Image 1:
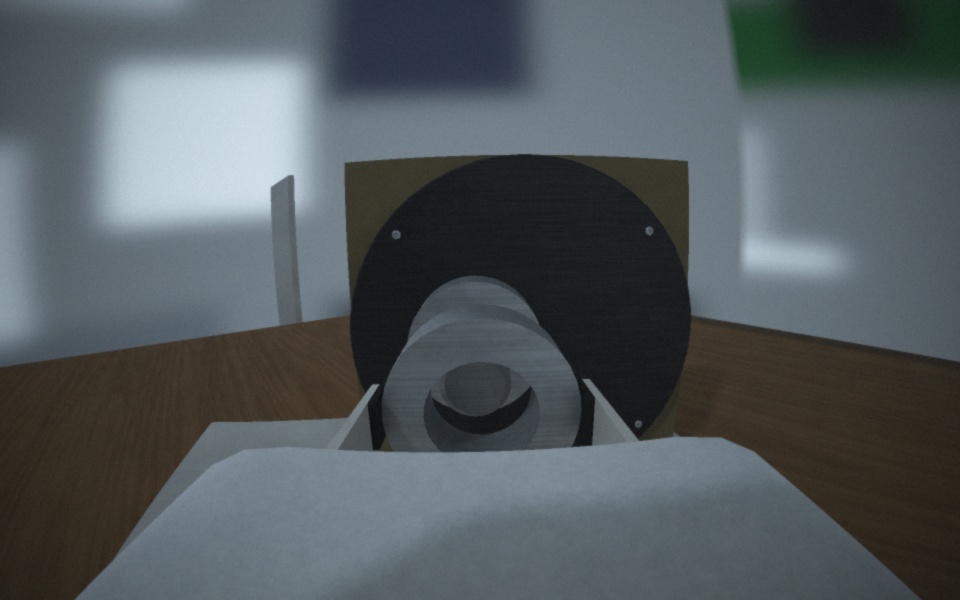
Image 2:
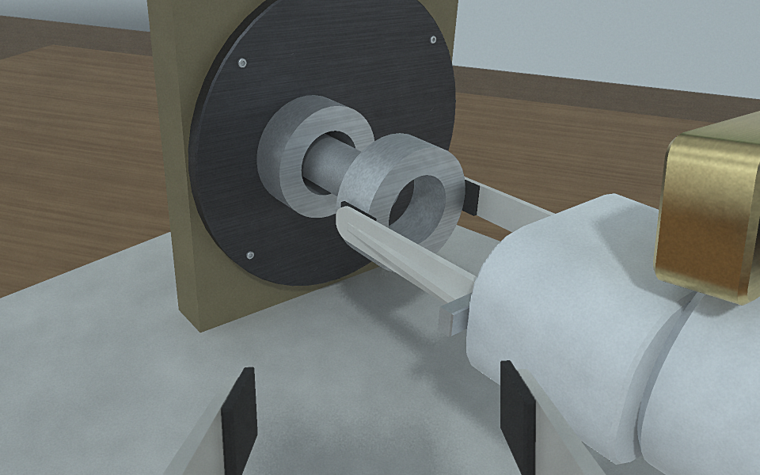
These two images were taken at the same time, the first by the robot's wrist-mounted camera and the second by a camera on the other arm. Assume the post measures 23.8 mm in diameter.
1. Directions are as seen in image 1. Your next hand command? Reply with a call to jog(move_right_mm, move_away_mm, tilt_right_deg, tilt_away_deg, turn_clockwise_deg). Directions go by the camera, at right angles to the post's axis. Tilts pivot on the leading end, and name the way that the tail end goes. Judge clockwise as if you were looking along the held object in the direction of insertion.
jog(-1.9, -1.3, 0, 0, 0)
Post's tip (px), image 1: [475, 385]
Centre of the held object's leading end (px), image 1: [481, 389]
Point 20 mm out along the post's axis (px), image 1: [474, 411]
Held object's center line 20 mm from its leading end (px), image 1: [481, 416]
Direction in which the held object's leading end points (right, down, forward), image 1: [-0.01, -0.16, 0.99]
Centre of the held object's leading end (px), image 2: [386, 194]
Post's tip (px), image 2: [383, 192]
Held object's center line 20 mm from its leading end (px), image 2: [417, 211]
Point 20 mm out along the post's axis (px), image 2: [413, 209]
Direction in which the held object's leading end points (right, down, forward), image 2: [-0.63, -0.39, 0.67]
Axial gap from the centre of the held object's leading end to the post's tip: 0.2 mm
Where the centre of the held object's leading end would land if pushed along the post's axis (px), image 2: [386, 194]
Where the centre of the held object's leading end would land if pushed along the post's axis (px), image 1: [481, 389]
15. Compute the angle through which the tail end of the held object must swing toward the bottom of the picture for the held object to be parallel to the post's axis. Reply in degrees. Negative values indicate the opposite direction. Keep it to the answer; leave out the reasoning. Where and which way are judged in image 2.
0.1
